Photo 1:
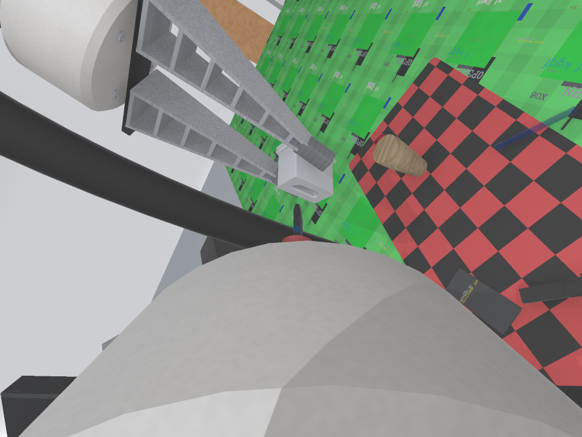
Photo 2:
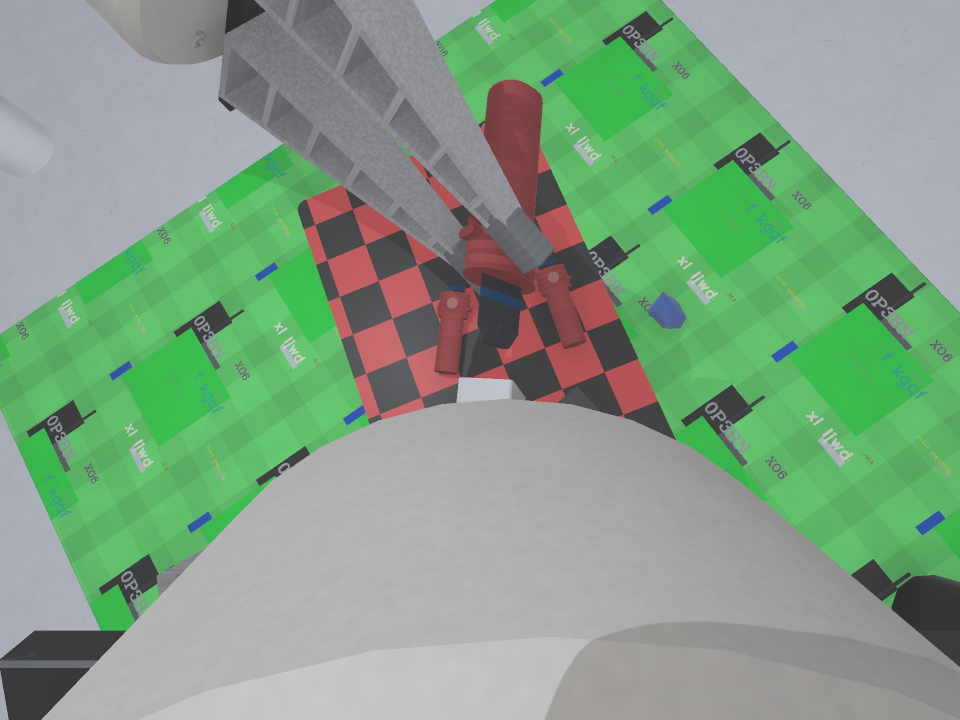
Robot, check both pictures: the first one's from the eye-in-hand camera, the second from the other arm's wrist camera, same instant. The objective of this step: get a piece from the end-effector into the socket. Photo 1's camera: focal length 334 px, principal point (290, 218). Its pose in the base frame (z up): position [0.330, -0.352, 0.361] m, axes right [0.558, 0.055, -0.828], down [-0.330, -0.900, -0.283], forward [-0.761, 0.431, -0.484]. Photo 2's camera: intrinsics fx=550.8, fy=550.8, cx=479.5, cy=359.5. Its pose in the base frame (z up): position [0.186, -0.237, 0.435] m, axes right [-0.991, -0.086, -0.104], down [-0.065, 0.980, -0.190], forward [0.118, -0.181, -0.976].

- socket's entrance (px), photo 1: (306, 191)
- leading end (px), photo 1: (298, 207)
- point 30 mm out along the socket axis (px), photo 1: (306, 243)
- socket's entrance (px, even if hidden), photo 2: (494, 388)
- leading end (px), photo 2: (494, 345)
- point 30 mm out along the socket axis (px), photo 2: (502, 294)
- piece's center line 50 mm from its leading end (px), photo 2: (507, 194)
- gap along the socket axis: 11.8 mm
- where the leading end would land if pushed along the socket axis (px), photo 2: (490, 384)
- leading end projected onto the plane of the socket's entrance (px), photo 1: (298, 187)

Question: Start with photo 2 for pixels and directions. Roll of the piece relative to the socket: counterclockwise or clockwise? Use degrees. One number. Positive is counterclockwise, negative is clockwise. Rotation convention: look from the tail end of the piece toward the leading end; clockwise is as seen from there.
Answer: -40

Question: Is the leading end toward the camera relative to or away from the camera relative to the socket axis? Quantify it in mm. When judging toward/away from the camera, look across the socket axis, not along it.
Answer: toward, 5.2 mm

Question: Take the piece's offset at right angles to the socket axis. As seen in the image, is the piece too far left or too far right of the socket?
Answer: Too far left
